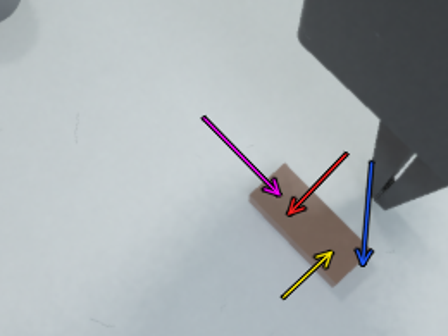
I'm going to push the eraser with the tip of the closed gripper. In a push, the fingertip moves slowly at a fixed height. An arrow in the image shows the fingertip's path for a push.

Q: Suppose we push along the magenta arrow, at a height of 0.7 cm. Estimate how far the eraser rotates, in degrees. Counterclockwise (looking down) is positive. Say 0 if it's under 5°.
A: 0
